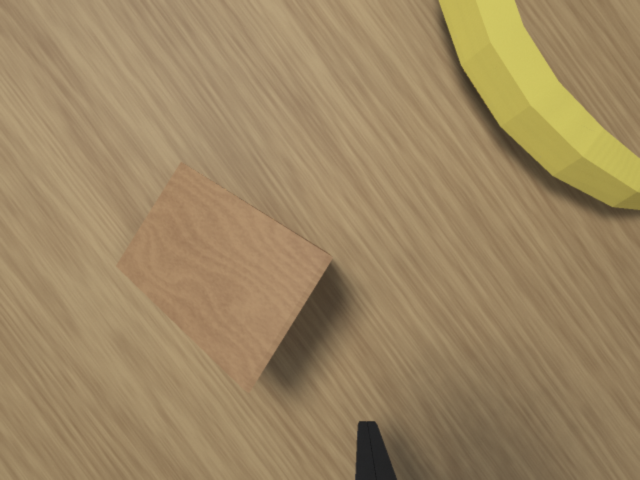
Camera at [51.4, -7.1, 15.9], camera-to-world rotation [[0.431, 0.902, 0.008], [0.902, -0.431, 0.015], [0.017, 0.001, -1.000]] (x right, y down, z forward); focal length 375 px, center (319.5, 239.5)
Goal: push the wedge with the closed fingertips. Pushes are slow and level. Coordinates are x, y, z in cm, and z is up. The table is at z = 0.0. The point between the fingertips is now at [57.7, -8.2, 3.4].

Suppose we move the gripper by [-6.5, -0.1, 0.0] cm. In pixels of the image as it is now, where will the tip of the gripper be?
[281, 251]

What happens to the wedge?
It slides, and turns counterclockwise by about 25° (seen from above).

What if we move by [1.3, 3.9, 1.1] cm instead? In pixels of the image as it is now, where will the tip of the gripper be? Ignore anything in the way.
[505, 423]

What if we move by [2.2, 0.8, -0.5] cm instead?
[411, 464]

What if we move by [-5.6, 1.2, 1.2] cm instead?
[329, 260]
